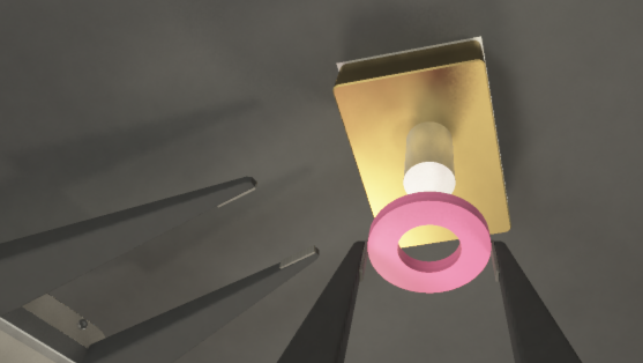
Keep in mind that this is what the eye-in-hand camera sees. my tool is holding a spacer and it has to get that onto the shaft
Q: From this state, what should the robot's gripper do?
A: It's lined up and straight, so slide it straight on.
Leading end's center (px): (429, 238)
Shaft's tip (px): (429, 183)
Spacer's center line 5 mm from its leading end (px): (429, 249)
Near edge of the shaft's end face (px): (429, 161)
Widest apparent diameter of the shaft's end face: 52 px
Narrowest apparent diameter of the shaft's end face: 41 px
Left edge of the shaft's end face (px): (403, 183)
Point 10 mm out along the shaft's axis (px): (429, 199)
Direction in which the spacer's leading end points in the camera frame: [-0.01, -0.49, 0.87]
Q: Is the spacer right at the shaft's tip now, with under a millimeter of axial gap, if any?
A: No
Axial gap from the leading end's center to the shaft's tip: 31.7 mm
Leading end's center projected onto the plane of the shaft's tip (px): (429, 182)
